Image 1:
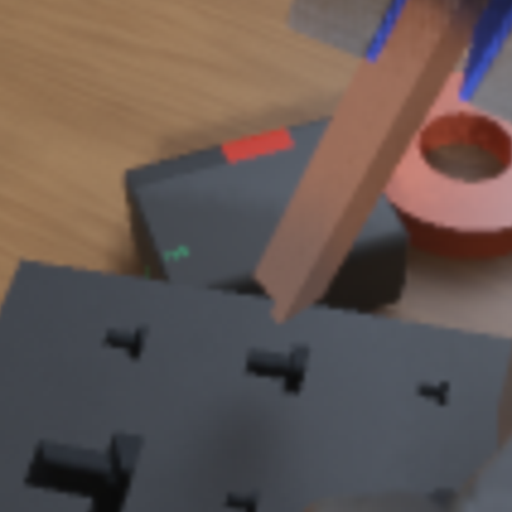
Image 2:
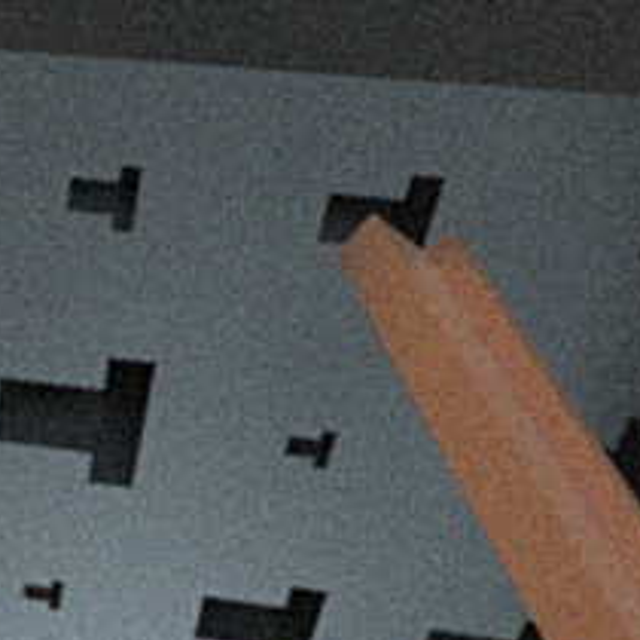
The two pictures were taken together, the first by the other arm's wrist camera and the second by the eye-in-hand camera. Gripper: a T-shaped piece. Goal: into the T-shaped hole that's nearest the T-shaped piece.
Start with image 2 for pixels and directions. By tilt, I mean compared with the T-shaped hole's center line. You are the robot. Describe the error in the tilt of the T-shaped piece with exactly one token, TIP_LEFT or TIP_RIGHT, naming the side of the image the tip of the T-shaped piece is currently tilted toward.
TIP_LEFT

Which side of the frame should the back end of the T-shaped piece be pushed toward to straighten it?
Left

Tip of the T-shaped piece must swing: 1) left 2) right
2

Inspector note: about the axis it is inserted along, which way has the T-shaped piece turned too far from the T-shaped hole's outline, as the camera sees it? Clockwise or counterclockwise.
clockwise

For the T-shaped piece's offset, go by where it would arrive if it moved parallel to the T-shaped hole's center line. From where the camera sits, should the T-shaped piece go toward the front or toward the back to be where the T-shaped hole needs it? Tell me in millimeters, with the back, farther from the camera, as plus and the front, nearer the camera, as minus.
+4 mm

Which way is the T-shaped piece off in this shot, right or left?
It's off to the right.

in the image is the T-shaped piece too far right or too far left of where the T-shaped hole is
too far right

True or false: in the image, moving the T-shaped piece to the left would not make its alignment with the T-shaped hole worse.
True
